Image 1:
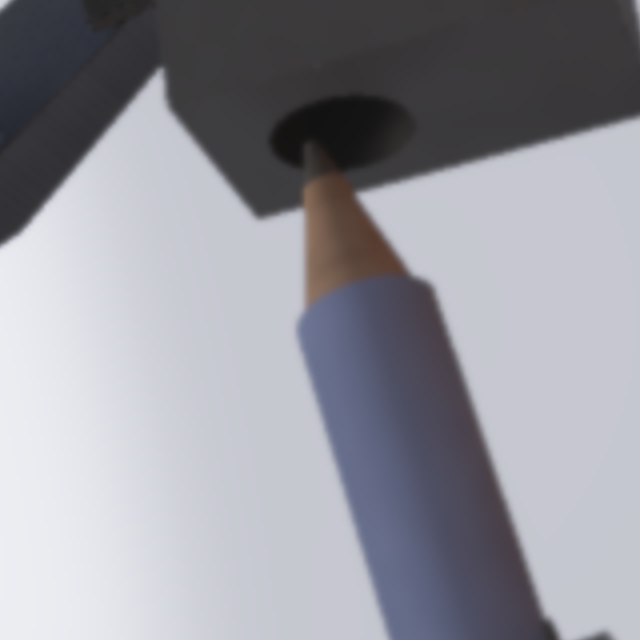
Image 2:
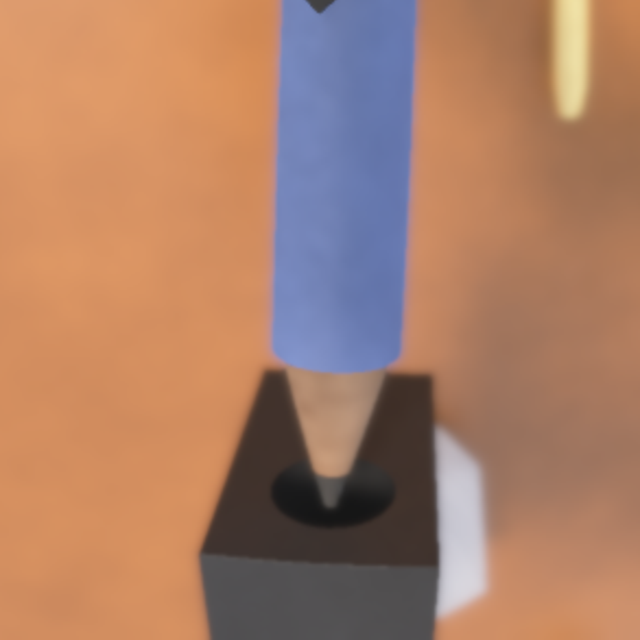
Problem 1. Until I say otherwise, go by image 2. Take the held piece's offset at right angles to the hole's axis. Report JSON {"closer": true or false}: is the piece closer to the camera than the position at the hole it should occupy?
{"closer": true}
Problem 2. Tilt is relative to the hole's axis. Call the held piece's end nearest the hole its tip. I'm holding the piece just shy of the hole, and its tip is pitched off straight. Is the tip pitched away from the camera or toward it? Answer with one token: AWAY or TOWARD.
TOWARD
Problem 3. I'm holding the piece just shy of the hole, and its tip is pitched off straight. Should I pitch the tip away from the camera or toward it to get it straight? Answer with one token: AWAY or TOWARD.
AWAY
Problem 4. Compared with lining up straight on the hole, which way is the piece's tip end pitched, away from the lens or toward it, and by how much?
Toward the lens, 8°
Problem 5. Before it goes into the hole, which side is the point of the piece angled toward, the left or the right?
It's angled toward the left.
